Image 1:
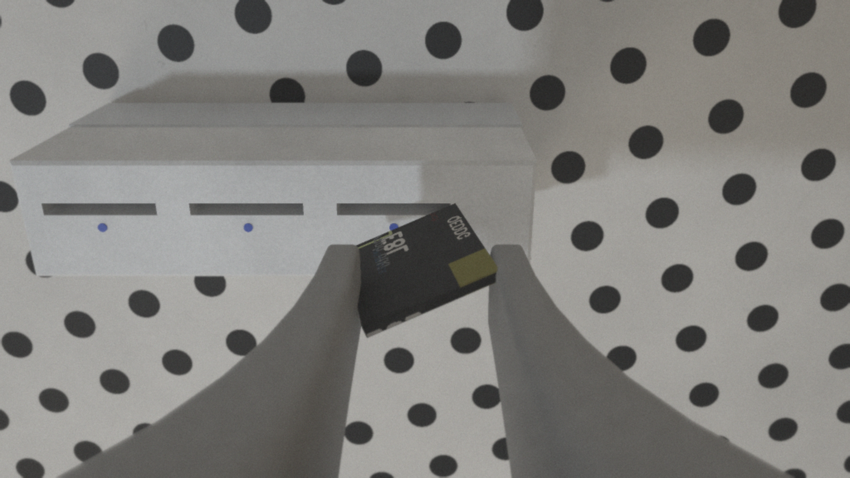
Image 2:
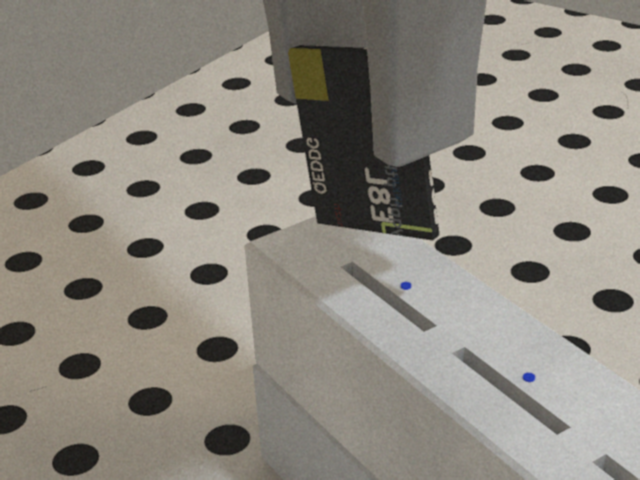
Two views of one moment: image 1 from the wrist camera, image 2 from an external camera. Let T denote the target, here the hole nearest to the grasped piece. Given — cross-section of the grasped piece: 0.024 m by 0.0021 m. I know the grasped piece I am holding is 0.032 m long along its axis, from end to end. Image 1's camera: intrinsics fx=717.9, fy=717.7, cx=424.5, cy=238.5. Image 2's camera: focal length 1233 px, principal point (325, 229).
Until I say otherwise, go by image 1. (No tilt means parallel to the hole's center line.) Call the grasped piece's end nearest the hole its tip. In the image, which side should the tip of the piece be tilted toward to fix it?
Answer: Right

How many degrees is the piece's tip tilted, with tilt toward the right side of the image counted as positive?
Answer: -11°

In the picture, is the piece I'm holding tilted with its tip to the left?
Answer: Yes

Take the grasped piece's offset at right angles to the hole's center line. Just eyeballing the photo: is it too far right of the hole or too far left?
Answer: It's too far right.

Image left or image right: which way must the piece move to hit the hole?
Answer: Image left

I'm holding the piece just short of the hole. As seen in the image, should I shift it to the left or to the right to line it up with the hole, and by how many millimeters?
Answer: To the left, 2.2 mm

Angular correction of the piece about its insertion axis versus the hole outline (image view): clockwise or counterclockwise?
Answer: clockwise

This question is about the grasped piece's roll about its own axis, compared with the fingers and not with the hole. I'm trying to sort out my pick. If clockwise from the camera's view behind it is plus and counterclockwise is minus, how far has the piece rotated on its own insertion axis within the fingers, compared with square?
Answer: -21°

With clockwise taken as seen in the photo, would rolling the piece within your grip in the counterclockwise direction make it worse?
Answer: Yes
